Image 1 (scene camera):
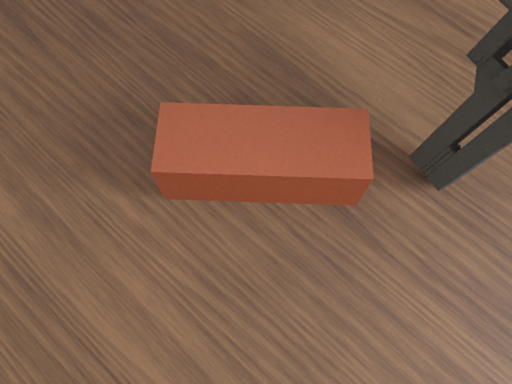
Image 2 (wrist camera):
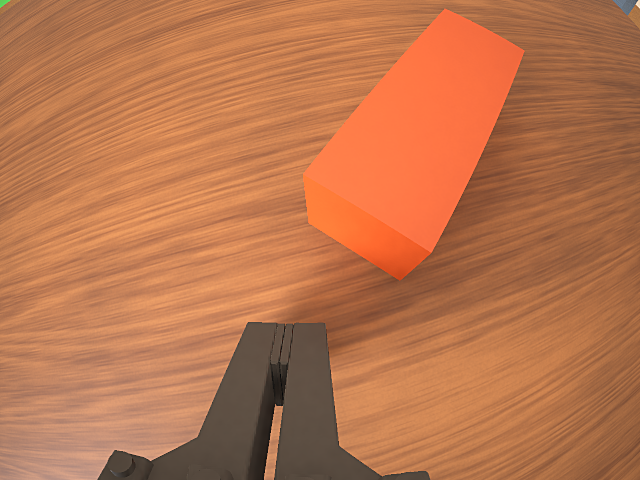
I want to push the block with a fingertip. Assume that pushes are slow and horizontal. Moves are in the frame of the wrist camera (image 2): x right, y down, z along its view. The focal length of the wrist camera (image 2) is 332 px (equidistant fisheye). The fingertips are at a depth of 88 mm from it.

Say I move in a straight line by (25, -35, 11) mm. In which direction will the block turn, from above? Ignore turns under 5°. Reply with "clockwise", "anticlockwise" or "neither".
neither

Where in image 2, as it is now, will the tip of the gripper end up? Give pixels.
(371, 220)

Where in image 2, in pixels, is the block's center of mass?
(431, 123)

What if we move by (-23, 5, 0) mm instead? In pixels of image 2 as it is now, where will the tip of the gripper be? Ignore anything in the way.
(208, 358)
